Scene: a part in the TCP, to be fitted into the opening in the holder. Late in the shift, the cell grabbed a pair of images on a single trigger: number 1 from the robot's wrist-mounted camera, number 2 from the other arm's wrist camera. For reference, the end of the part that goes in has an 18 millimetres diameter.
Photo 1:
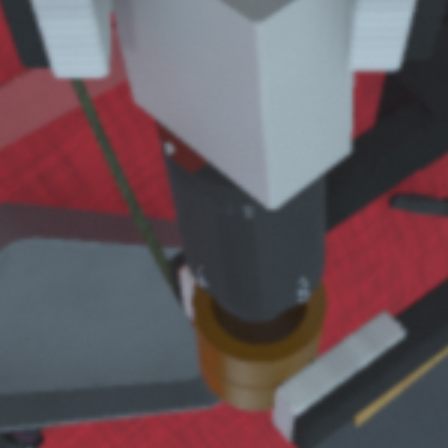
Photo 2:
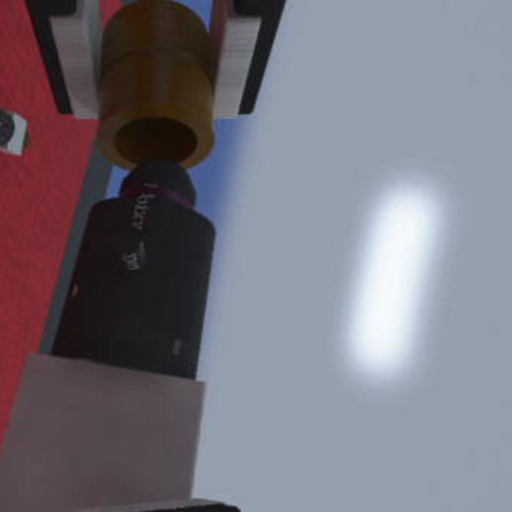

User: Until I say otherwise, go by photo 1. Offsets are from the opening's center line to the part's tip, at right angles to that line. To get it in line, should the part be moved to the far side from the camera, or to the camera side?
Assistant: To the far side from the camera, 2.3 mm.

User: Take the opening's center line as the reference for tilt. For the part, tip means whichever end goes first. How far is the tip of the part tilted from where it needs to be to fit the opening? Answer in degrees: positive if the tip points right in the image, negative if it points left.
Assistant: +4.6°

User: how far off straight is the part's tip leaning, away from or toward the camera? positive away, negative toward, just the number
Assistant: -9.4°
